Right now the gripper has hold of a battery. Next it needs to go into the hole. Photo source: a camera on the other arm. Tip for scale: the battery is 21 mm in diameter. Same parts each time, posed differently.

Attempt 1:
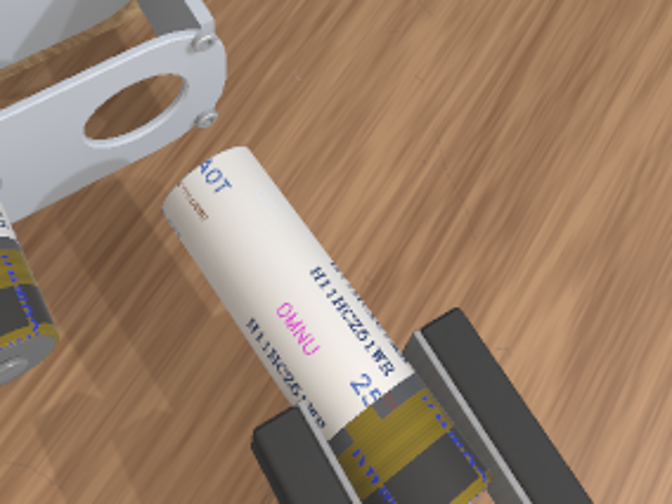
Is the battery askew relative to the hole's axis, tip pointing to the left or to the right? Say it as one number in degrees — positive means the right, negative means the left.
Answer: -5

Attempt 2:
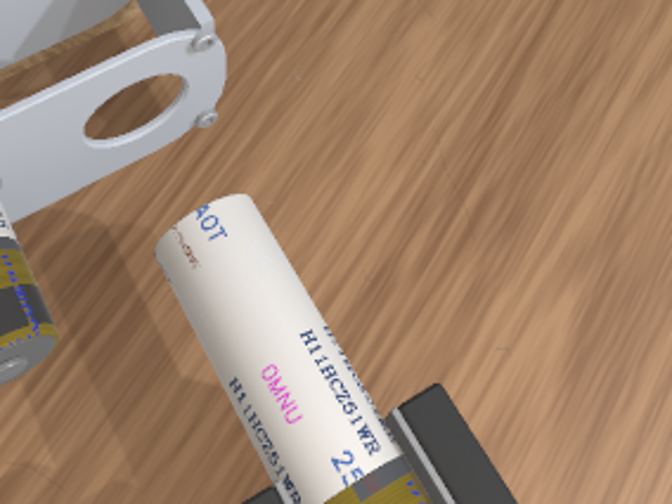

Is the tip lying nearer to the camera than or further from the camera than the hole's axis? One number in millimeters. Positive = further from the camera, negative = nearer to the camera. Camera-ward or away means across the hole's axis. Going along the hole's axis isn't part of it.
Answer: -2

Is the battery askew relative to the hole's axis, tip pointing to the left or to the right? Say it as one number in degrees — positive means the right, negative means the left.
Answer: 0

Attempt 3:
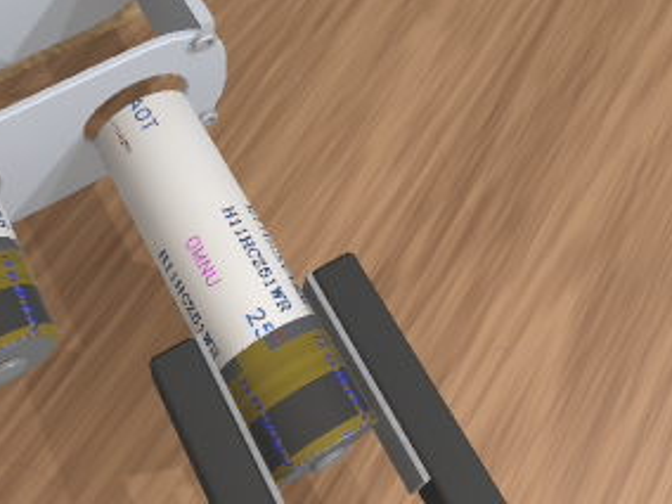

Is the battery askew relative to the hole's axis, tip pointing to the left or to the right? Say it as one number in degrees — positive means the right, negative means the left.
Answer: 0

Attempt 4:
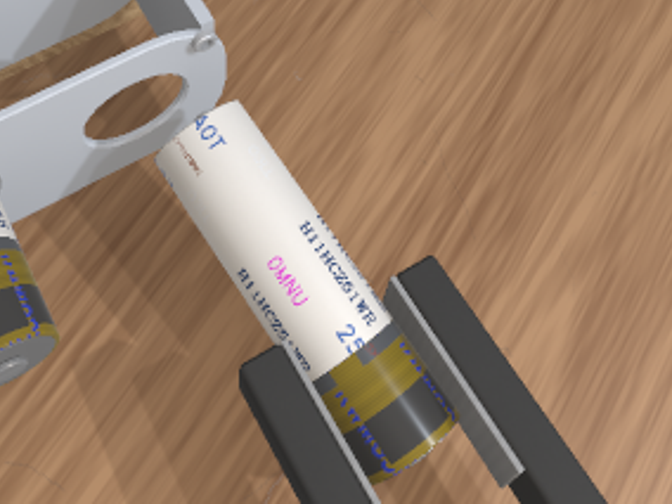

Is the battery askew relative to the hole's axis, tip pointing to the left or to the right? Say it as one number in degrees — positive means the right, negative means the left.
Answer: -4

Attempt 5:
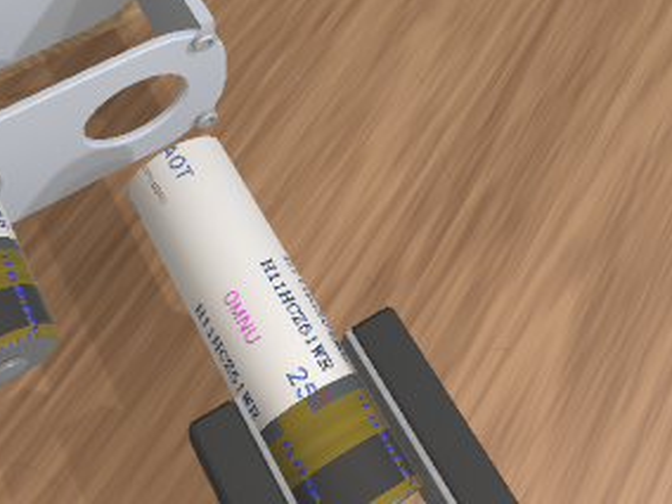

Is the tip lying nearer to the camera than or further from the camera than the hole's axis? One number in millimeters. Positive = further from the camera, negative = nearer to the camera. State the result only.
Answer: 2

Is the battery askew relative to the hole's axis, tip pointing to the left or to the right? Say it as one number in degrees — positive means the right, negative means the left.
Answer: 0
